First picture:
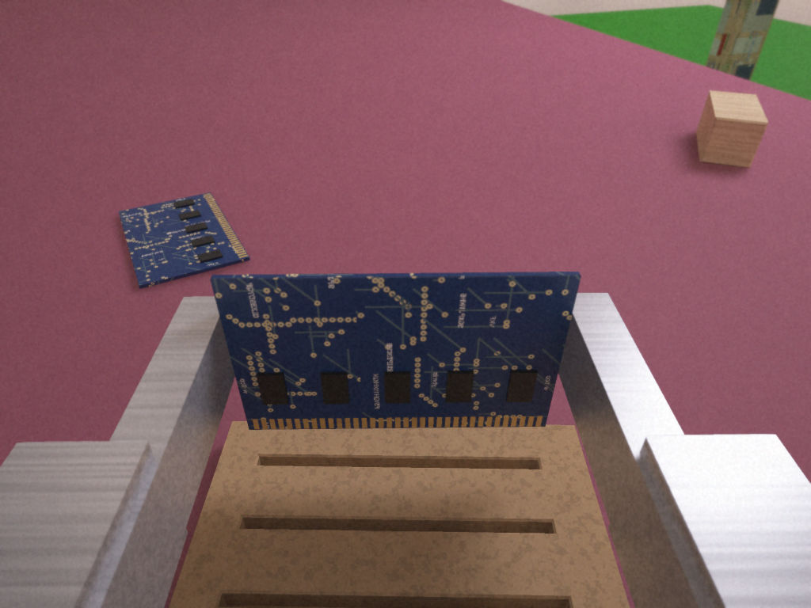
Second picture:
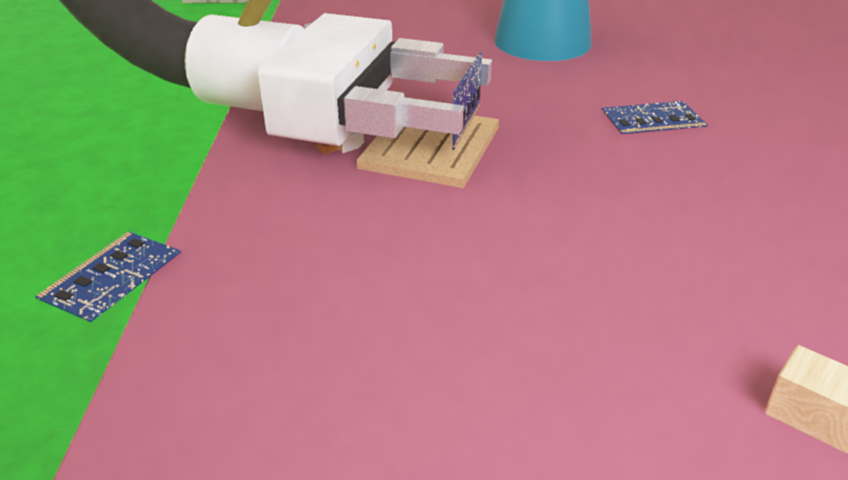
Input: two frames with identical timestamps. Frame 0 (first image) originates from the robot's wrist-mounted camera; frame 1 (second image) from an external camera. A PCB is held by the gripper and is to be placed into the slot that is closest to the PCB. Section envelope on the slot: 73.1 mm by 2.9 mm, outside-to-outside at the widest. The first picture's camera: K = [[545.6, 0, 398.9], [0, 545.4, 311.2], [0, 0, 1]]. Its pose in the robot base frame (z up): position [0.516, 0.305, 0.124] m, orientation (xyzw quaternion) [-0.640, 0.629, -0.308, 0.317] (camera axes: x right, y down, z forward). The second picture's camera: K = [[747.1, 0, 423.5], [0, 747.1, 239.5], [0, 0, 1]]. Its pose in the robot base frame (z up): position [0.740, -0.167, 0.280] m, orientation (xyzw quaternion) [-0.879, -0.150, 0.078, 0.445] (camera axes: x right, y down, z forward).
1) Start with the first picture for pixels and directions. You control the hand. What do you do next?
It's lined up and straight, so slide it straight in.
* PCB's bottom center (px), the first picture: (397, 426)
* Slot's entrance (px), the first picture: (397, 461)
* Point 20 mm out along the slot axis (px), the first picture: (397, 408)
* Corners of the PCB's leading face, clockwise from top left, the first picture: (256, 425), (537, 422), (539, 427), (255, 430)
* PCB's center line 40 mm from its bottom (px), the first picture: (396, 292)
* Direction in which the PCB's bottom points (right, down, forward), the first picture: [0.00, 0.79, 0.61]
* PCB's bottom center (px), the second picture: (466, 127)
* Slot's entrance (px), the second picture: (466, 143)
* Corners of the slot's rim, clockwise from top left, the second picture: (477, 122), (481, 122), (453, 167), (449, 167)
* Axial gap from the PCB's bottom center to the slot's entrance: 14.0 mm
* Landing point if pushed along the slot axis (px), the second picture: (466, 143)
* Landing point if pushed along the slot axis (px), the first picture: (397, 461)
